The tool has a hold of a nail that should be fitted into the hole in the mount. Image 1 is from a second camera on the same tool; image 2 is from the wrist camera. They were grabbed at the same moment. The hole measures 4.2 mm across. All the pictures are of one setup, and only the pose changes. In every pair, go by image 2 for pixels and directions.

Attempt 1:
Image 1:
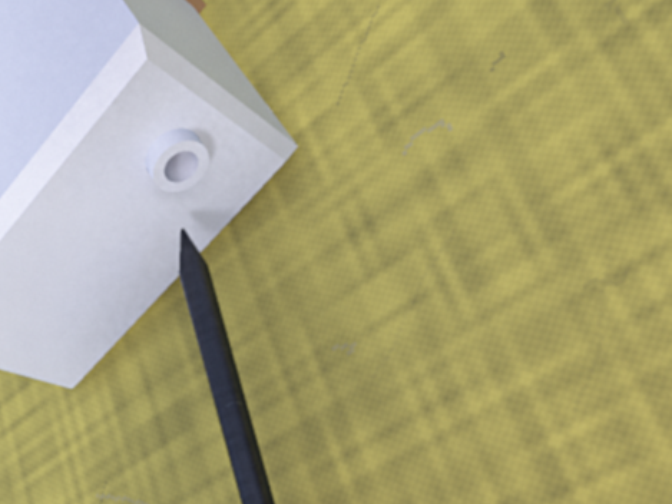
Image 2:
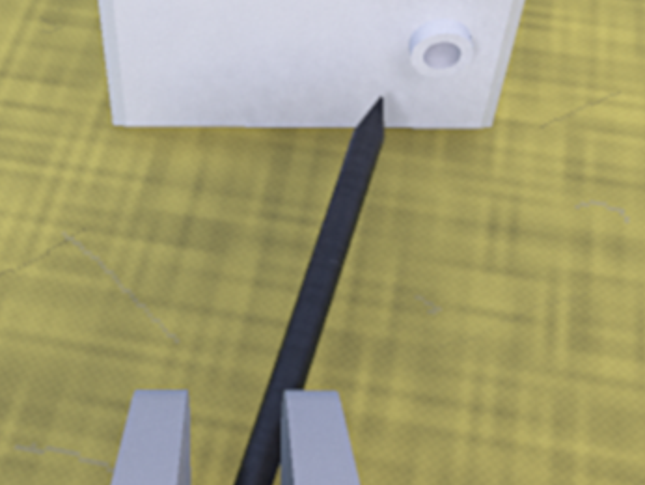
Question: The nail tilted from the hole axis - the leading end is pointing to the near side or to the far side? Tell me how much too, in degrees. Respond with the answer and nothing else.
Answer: 1.8° to the near side
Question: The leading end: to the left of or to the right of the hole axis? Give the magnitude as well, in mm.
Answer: 7.2 mm left
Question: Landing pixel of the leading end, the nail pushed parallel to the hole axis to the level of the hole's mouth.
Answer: (380, 92)

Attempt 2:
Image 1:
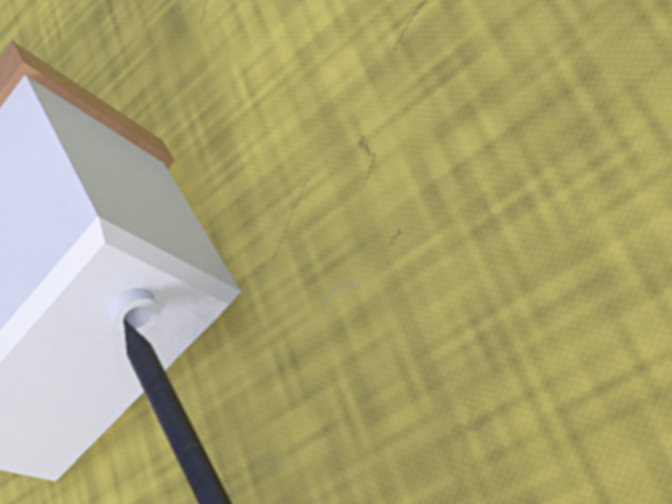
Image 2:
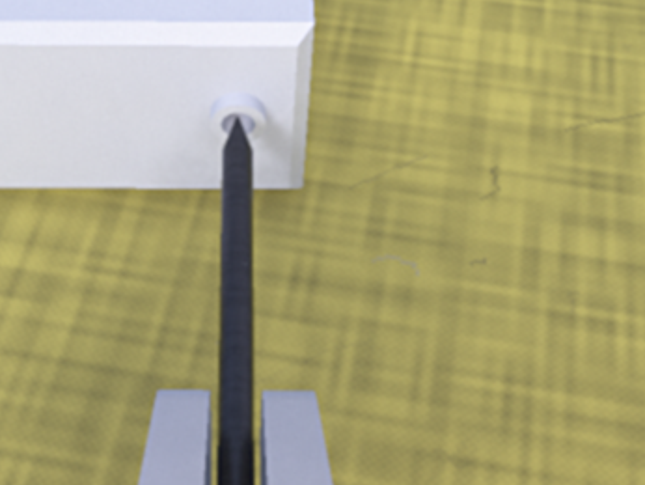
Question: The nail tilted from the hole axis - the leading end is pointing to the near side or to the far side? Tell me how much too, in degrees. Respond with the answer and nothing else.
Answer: 0.0°
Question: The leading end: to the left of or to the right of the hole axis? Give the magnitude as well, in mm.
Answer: 0.0 mm
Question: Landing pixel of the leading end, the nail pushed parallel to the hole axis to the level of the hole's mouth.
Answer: (237, 105)

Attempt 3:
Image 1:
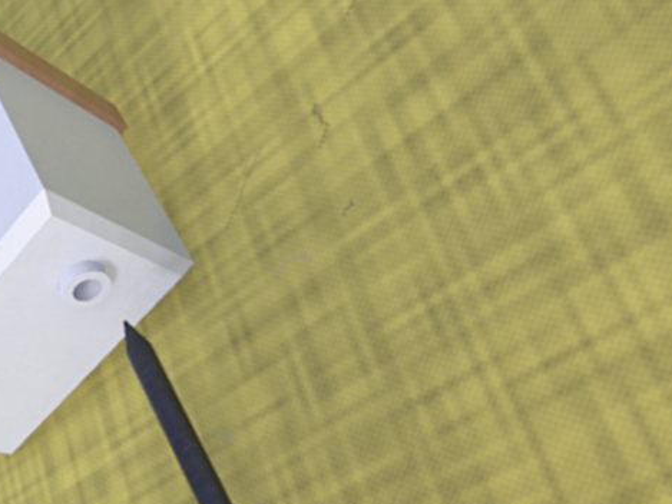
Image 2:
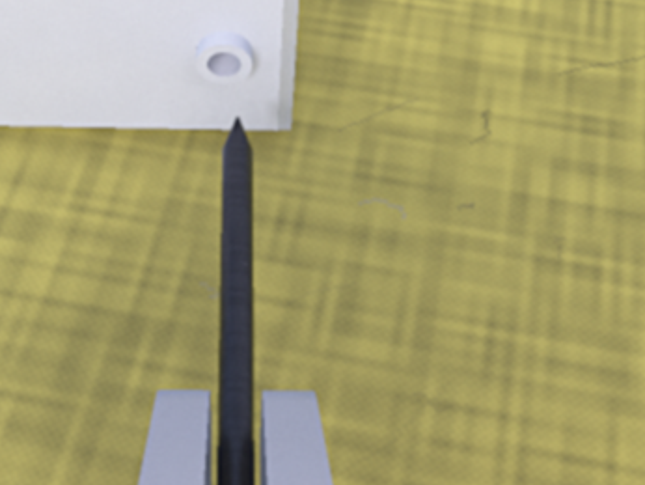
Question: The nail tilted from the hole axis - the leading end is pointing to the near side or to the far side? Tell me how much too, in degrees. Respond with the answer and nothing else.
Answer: 2.9° to the far side
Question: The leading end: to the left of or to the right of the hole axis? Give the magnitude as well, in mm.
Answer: 1.8 mm right
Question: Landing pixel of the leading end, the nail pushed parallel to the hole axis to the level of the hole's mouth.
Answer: (238, 77)

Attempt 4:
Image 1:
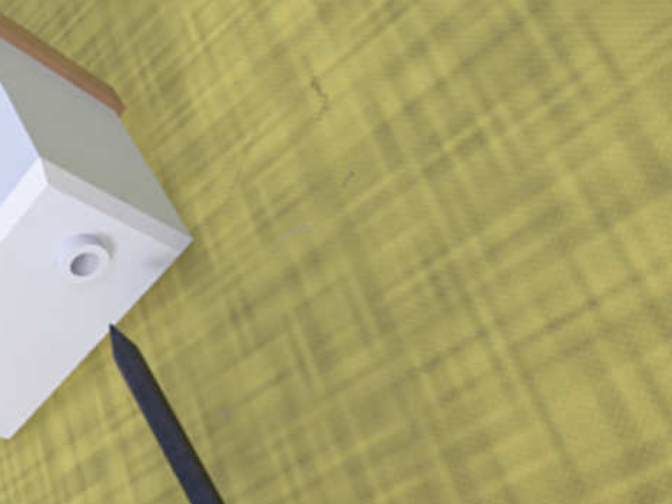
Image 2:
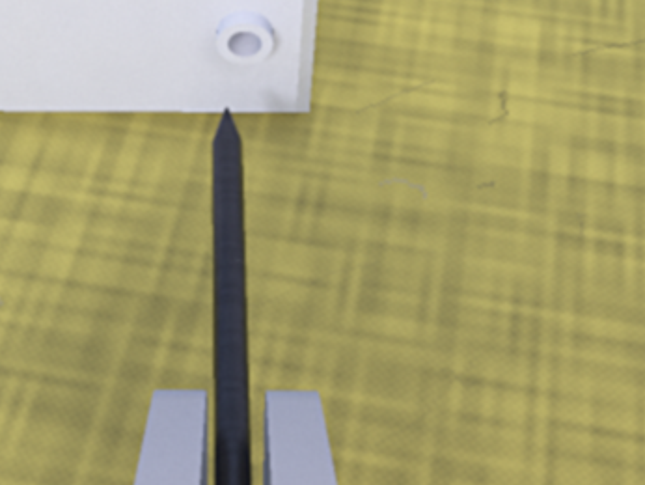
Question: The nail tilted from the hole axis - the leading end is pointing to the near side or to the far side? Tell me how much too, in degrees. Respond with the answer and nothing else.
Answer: 0.0°
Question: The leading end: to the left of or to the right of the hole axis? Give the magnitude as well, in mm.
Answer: 2.1 mm left
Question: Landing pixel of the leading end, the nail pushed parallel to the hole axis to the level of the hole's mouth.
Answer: (227, 57)

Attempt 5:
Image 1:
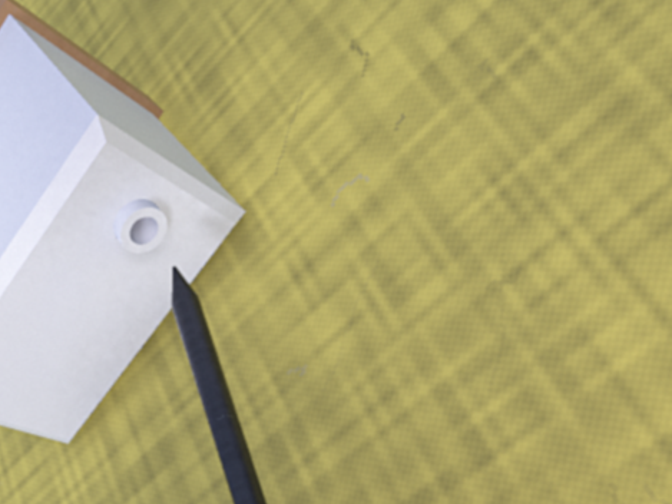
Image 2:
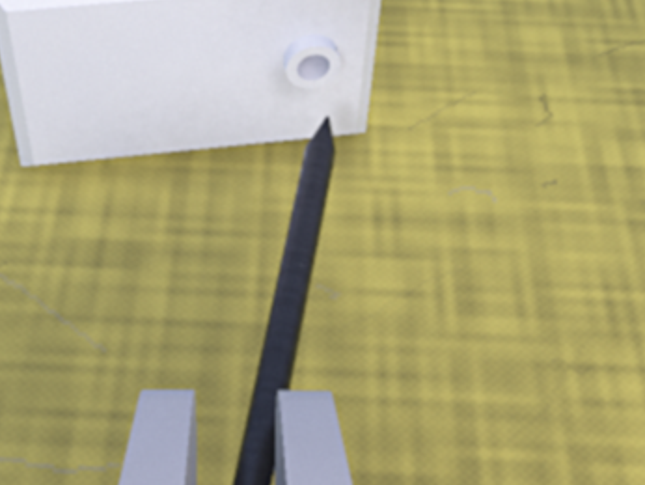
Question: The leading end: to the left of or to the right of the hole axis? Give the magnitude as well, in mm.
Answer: 0.0 mm
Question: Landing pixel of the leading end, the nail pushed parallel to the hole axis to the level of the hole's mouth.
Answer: (313, 68)

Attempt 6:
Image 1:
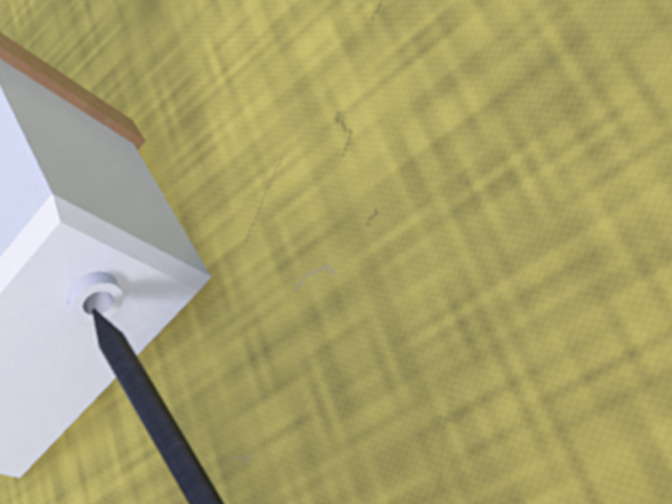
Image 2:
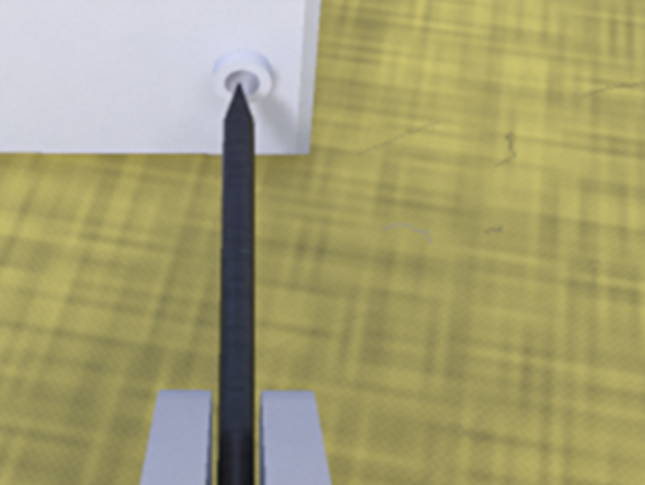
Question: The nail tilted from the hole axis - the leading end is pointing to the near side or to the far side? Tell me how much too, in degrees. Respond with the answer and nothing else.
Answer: 7.9° to the near side
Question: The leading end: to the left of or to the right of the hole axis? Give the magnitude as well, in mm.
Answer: 0.3 mm left
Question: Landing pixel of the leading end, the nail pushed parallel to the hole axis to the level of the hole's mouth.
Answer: (239, 76)
